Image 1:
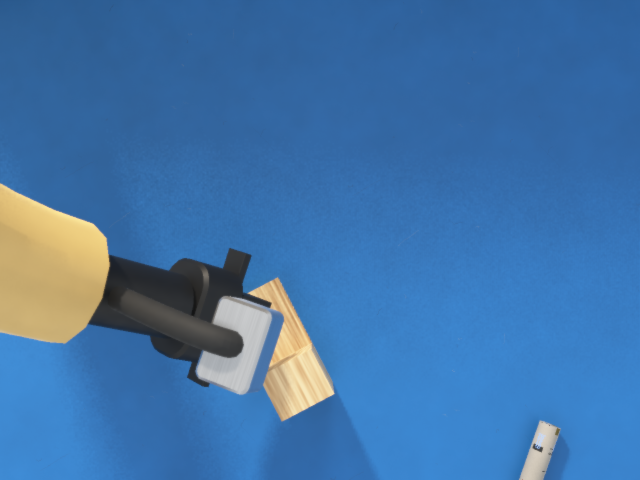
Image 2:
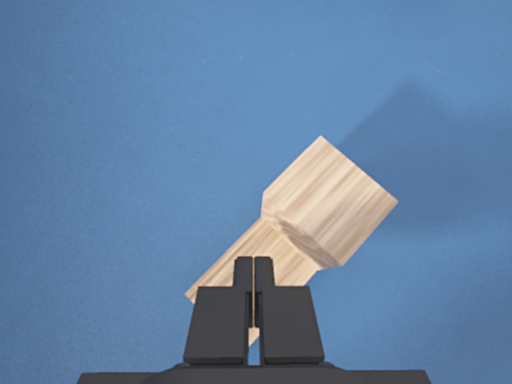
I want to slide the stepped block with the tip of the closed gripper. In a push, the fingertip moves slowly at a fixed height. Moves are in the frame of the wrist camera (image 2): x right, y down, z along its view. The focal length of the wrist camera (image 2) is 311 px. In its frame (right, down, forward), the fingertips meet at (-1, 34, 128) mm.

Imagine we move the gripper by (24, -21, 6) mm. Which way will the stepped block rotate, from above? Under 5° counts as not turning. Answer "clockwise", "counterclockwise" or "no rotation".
no rotation
